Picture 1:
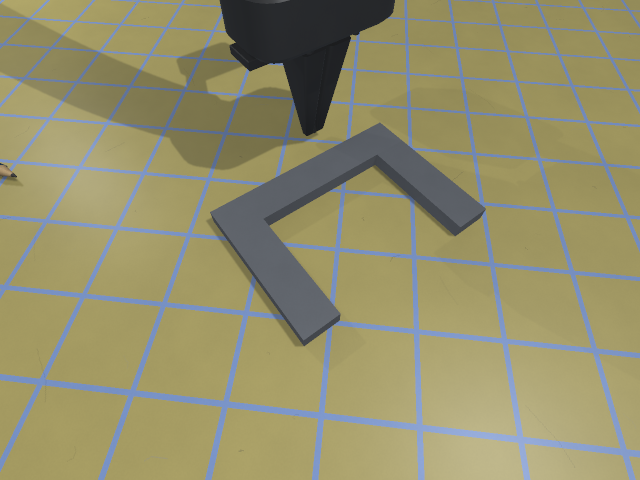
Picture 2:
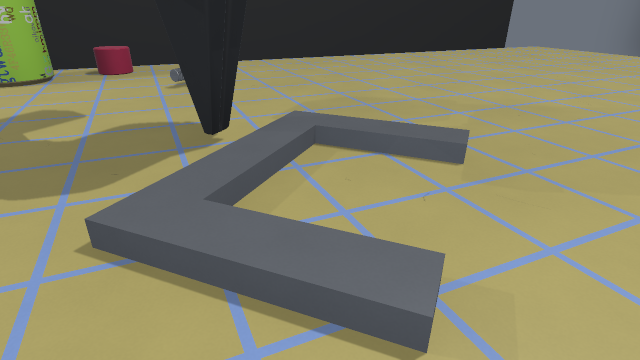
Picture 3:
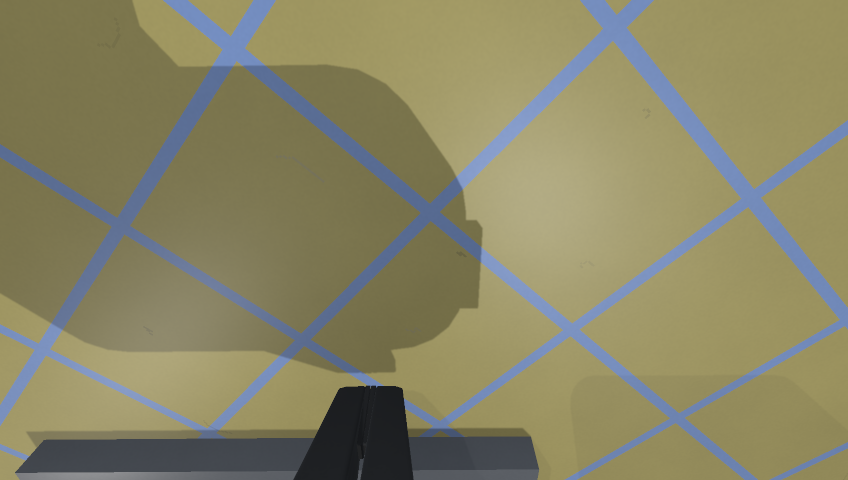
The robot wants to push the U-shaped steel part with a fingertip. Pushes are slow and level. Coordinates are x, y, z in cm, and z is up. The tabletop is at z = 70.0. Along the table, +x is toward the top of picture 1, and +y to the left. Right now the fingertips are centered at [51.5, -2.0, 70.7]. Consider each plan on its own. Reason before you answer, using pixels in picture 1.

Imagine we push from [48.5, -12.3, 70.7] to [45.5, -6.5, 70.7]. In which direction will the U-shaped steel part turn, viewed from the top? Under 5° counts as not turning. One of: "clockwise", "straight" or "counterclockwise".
Center of mass: [336, 203]
Path: [451, 159] to [376, 189]
Looking along the push, its line passes 0.3 cm left of the center of mass.
That leaves almost no lever to turn it.
Answer: straight

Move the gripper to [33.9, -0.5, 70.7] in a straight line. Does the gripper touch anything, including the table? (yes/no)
Path of the gripper's tip: [313, 131] to [280, 357]
Height above the table: 0.7 cm to 0.7 cm
After 3.1 cm, a finger hits the U-shaped steel part at [310, 159].
Answer: yes

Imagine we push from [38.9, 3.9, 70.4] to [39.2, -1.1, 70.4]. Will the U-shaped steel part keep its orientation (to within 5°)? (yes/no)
Center of mass: [336, 203]
Path: [214, 274] to [296, 271]
Looking along the push, its line passes 5.0 cm right of the center of mass.
Pushing on the right turns it counterclockwise.
Answer: no

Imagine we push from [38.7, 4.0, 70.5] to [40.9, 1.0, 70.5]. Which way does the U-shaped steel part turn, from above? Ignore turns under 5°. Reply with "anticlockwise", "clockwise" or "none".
Center of mass: [336, 203]
Path: [210, 278] to [263, 246]
The line of the push goes through the center of mass.
That leaves almost no lever to turn it.
Answer: none

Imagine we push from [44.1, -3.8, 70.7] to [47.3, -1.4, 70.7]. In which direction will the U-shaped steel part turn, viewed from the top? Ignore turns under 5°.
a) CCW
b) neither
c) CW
Center of mass: [336, 203]
Path: [338, 206] to [303, 170]
Looking along the push, its line passes 0.1 cm left of the center of mass.
That leaves almost no lever to turn it.
Answer: b

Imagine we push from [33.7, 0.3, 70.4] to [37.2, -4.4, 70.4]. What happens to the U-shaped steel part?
Center of mass: [336, 203]
Path: [265, 363] to [352, 301]
Looking along the push, its line passes 6.2 cm right of the center of mass.
Pushing on the right turns it counterclockwise.
Answer: It slides, and turns counterclockwise by about 15° (seen from above).
